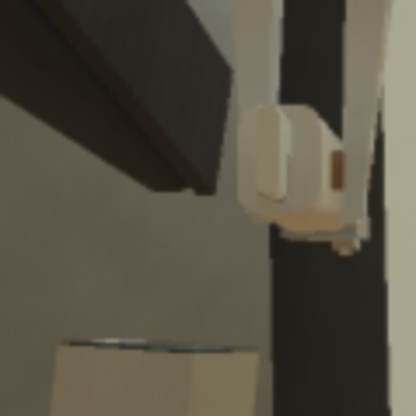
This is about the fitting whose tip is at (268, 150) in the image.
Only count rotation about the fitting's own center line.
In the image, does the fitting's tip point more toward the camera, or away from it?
toward
